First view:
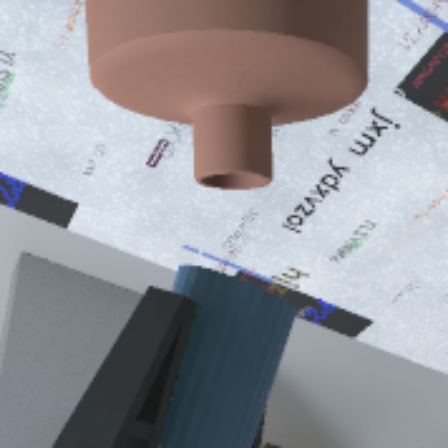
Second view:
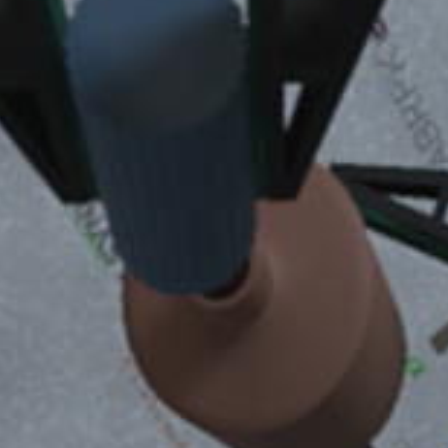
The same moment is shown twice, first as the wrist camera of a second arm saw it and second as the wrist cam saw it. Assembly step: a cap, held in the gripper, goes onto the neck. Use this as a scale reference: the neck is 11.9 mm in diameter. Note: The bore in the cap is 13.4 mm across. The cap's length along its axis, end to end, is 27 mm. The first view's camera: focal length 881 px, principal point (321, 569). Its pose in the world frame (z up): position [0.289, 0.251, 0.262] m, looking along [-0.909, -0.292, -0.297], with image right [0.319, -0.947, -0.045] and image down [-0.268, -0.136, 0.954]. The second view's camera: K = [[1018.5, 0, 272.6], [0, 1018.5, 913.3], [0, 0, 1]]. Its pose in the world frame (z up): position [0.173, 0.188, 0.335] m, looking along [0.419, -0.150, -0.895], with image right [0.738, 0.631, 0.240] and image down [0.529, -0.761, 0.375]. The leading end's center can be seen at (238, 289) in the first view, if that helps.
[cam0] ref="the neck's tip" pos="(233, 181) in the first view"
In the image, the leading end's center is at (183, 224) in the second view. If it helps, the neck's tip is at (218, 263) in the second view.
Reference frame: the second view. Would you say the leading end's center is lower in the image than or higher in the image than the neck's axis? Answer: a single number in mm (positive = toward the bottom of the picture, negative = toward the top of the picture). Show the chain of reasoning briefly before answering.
Leading end at (183, 224), neck at (218, 263)
Gap along the axis ≈ 15.7 mm
Pushed straight on, it lands at (219, 266)
Its miss has a component of 2.8 px toward the bottom of the picture
Scale that way ≈ 7.83 px/mm
Offset = 2.8 / 7.83 = 0.4 mm
=> 0.4
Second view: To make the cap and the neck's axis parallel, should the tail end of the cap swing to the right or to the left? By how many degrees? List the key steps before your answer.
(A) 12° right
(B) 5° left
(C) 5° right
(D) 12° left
Leading end at (183, 224)
20 mm back along its center line: (164, 97)
If it were straight, that would be at (125, 156)
The difference has a component of 36.4 px to the right
At about 8.55 px/mm, that's 36.4 / 8.55 = 4.3 mm
Its tail end leans asin(4.3 / 20) = 12° that way, so its leading end points to the left
=> D
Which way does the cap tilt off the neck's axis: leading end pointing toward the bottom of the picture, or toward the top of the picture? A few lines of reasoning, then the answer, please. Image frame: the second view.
Leading end at (183, 224)
20 mm back along its center line: (164, 97)
If it were straight, that would be at (125, 156)
The difference has a component of 59.2 px toward the top of the picture
At about 10.51 px/mm, that's 59.2 / 10.51 = 5.6 mm
Its tail end leans asin(5.6 / 20) = 16° that way, so its leading end points toward the bottom of the picture
=> down
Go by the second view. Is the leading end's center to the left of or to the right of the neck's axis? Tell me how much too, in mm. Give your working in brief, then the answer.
Leading end at (183, 224), neck at (218, 263)
Gap along the axis ≈ 15.7 mm
Pushed straight on, it lands at (219, 266)
Its miss has a component of 1.0 px to the right
Scale that way ≈ 6.66 px/mm
Offset = 1.0 / 6.66 = 0.2 mm
=> 0.2 mm right
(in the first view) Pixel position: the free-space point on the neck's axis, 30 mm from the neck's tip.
(240, 384)
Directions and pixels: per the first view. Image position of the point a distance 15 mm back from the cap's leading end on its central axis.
(208, 383)
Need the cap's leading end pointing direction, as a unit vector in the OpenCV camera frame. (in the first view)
[0.33, -0.94, -0.10]
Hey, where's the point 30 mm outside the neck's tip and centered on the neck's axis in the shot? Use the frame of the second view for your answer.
(142, 174)
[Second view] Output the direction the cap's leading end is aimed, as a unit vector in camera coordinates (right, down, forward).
[0.02, 0.02, 1.00]
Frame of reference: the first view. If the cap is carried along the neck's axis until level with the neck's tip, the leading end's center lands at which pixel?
(235, 181)
